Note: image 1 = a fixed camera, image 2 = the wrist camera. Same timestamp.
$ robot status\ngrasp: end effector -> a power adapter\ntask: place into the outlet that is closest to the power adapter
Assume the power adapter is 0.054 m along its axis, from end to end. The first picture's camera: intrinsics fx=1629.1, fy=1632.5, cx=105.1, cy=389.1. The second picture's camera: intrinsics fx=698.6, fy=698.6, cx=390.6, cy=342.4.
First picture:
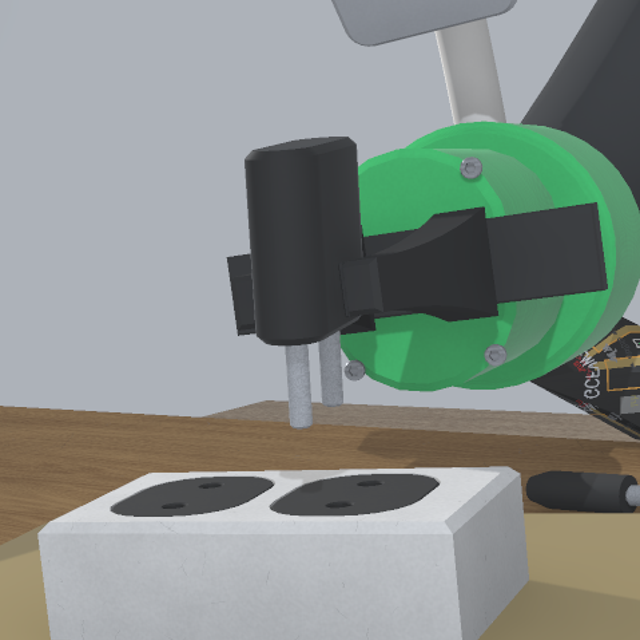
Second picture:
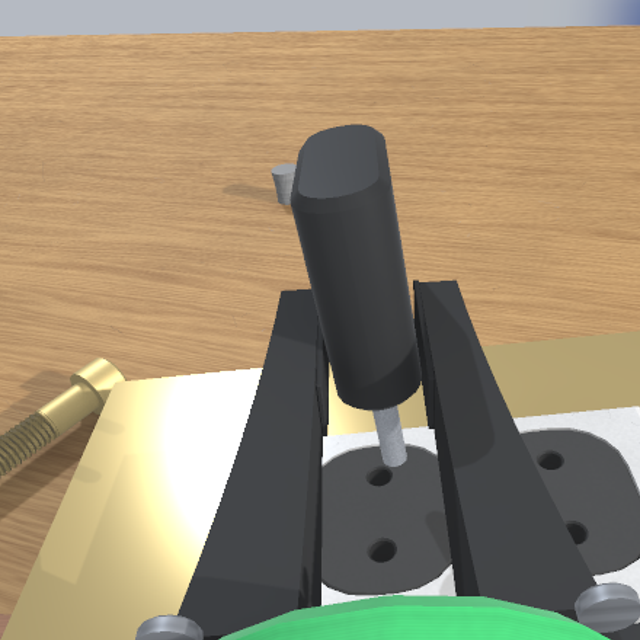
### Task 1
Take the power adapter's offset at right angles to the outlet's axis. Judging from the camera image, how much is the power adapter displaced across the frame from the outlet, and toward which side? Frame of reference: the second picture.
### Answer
4.6 mm toward the right
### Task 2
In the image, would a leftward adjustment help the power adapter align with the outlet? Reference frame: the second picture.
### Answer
Yes
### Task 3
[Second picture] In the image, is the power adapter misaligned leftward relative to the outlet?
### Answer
No
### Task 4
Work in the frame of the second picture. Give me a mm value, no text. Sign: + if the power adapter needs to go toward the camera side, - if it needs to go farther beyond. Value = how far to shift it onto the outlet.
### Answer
5.5
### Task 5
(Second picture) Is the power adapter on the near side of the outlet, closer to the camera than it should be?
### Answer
No
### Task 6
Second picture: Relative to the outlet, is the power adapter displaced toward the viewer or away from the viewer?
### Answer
Away from the viewer
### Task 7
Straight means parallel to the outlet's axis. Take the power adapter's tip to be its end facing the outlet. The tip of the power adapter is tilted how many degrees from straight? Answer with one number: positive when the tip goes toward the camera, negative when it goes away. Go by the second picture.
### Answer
+3°
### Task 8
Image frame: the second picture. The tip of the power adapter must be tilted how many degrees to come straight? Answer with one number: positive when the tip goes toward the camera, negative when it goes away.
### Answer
-3°
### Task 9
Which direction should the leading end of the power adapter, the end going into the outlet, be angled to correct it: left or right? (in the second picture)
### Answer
left
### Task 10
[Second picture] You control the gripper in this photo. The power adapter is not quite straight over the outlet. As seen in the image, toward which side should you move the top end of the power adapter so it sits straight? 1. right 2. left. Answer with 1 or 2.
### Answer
1
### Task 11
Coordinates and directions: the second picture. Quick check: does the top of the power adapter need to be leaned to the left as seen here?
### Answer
No.
